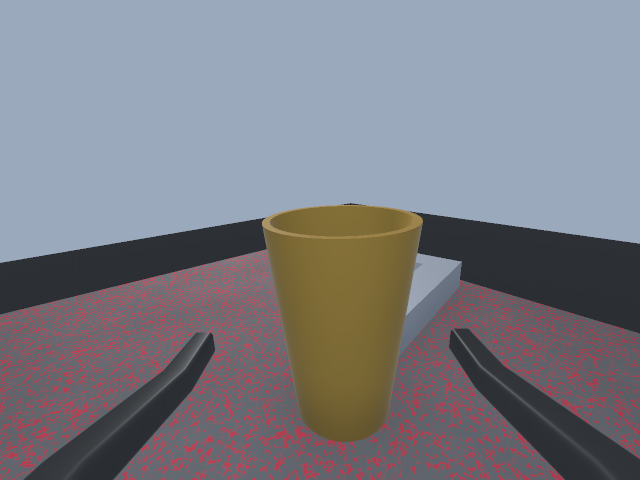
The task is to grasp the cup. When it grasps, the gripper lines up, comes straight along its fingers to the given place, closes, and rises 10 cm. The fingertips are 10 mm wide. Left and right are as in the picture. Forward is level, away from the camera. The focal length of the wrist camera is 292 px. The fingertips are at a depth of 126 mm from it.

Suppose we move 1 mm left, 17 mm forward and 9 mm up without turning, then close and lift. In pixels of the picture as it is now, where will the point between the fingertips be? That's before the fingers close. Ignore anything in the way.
[326, 303]

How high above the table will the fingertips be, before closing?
64 mm

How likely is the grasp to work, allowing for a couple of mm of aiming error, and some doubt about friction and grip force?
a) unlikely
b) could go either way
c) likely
c

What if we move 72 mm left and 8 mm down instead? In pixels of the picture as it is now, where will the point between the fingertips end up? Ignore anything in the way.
[168, 361]

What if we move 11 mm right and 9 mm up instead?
[355, 322]

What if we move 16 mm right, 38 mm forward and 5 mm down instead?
[357, 306]

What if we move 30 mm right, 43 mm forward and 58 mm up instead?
[384, 191]

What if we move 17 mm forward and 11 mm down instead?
[329, 339]

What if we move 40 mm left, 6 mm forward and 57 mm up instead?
[226, 210]

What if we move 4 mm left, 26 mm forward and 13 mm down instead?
[322, 332]

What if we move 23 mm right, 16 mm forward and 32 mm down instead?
[375, 375]
